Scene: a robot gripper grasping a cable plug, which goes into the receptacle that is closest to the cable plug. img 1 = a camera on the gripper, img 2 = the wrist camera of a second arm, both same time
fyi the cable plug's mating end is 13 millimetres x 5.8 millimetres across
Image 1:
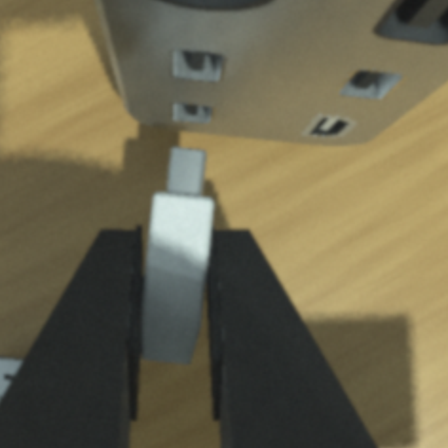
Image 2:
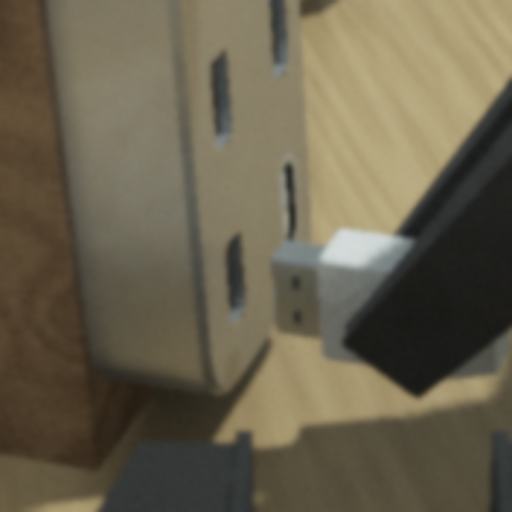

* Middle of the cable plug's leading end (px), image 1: [188, 154]
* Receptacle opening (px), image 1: [192, 113]
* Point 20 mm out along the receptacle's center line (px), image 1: [180, 235]
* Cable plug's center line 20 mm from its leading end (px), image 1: [175, 278]
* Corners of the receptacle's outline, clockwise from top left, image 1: [173, 102], [213, 106], [209, 123], [173, 120]
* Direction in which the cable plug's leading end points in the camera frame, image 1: [0.11, -0.99, 0.13]
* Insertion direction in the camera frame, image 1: [0.10, -0.99, 0.13]
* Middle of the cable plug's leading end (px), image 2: [280, 286]
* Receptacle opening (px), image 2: [235, 279]
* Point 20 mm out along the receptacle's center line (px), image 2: [368, 298]
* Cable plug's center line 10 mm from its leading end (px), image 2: [346, 296]
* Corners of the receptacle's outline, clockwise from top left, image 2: [240, 227], [246, 307], [231, 329], [224, 249]
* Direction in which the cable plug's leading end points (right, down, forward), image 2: [-0.95, -0.15, 0.28]
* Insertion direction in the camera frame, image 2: [-0.95, -0.14, 0.28]
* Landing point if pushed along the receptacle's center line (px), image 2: [235, 279]
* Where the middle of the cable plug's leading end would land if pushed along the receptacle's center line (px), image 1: [192, 113]
